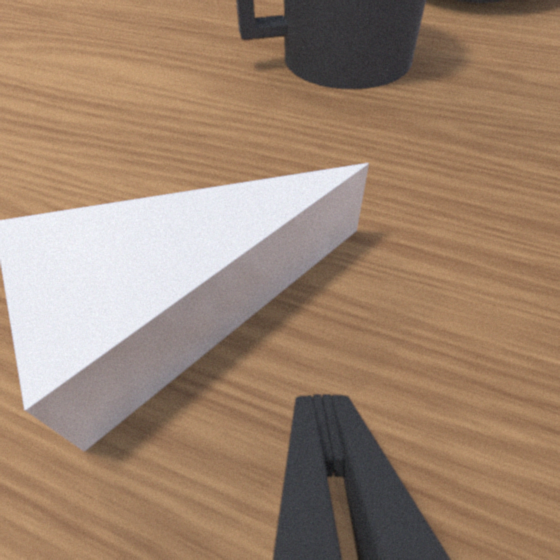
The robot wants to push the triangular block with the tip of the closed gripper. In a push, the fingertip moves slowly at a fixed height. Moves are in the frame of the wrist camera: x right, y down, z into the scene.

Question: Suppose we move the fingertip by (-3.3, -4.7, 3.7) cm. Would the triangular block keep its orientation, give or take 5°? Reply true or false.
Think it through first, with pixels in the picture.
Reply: The push goes from (321, 401) to (223, 246).
In the picture, it goes mostly up.
The center of mass is at (163, 280). Projected to the push's height, it's at (166, 288).
The push's line passes right of the center of mass.
Pushing up, right of the center of mass, turns it counterclockwise.
Answer: false

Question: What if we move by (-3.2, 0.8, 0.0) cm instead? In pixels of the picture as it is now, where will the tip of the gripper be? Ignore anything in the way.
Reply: (209, 431)

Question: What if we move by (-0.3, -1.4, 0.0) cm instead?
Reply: (311, 353)
